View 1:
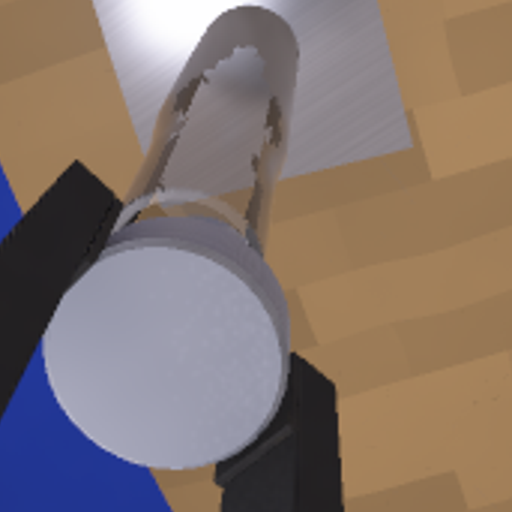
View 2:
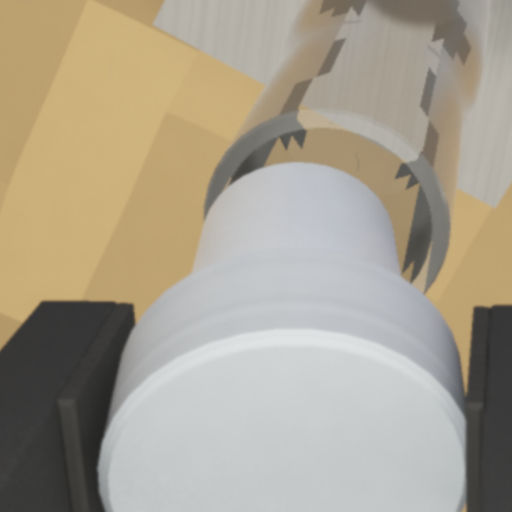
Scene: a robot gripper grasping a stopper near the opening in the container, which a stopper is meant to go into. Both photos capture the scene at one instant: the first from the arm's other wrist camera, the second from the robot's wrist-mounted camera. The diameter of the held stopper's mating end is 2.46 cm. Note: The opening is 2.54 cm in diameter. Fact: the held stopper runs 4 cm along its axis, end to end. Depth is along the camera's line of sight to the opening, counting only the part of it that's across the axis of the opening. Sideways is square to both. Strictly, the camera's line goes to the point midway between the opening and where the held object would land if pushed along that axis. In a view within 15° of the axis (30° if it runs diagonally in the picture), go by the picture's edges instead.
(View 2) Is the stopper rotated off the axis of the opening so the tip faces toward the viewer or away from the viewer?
Toward
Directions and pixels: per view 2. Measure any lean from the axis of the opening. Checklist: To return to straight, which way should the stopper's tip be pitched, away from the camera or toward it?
The tip should be pitched 6° away from the camera.
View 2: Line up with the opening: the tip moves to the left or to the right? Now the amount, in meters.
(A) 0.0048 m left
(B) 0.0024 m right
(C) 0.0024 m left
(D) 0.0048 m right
B
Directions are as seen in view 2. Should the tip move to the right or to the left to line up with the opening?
Right
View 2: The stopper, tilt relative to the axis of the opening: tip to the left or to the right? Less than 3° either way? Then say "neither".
Left
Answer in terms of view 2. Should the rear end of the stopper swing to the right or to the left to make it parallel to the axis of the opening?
Left
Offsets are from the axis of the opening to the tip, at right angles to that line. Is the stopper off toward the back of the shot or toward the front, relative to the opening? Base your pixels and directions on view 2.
Toward the back
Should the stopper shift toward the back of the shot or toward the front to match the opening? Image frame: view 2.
Toward the front
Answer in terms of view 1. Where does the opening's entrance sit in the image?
[182, 264]
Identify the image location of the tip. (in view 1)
[197, 277]
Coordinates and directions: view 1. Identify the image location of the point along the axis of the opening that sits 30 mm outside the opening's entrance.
[154, 356]
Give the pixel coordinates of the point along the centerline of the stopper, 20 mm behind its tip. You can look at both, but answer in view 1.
[182, 314]
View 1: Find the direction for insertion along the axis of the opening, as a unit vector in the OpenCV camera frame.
[0.00, -0.34, 0.94]
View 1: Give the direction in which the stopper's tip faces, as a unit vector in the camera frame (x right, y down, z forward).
[-0.02, -0.15, 0.99]
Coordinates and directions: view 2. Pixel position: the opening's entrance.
[326, 226]
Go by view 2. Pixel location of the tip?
[298, 244]
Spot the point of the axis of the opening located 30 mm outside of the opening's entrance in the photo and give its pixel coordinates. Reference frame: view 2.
[283, 350]
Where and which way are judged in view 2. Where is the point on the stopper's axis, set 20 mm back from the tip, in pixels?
[295, 349]
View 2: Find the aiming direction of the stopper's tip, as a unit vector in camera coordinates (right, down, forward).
[-0.13, -0.48, 0.87]
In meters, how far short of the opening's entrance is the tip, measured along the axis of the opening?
0.0024 m
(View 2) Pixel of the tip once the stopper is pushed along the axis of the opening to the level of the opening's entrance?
[302, 235]
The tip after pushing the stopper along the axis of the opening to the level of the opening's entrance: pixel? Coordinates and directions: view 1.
[199, 271]
